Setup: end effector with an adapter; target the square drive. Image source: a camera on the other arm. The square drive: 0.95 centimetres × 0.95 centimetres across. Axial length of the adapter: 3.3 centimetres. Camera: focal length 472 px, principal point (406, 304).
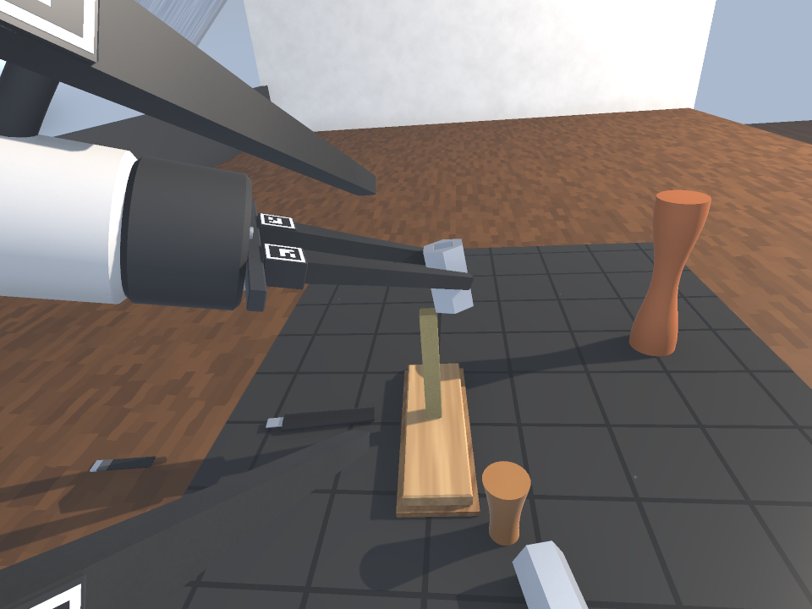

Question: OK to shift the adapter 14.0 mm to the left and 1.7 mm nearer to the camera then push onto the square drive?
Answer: Not yet. Swing the adapter's top 9 deg to the right and 6 deg nearer to the camera, pivoting on its lower end. Then make that move, and slide it straight on.

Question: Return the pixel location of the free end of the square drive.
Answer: (428, 311)

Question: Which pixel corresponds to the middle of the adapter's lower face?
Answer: (454, 305)

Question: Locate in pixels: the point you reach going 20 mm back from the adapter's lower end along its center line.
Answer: (447, 270)

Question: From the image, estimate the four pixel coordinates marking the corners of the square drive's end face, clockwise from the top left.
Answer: (420, 308), (435, 307), (435, 315), (420, 315)

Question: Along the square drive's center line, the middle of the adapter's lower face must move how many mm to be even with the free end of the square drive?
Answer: 2.1 mm

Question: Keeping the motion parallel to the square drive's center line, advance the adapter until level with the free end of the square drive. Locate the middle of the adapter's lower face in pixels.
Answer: (454, 308)

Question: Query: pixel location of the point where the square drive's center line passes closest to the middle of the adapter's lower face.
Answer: (427, 308)
